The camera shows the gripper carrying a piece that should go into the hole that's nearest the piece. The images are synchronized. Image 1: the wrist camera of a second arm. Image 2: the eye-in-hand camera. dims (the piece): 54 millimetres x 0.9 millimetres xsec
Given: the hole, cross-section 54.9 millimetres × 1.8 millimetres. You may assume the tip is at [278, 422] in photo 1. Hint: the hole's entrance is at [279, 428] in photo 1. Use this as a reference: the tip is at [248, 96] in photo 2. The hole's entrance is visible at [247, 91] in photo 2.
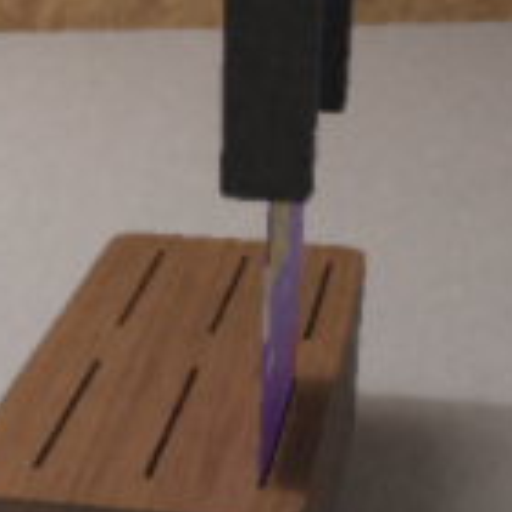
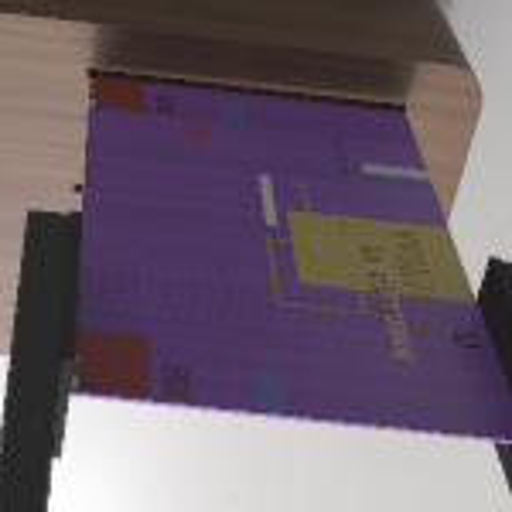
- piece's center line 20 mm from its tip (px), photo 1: [282, 331]
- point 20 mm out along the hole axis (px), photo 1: [283, 338]
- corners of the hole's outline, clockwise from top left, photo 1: [290, 376], [298, 377], [265, 487], [256, 487]
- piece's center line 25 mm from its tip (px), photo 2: [259, 167]
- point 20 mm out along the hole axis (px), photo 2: [256, 146]
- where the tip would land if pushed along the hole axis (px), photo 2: [247, 92]
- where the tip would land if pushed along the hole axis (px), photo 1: [277, 428]
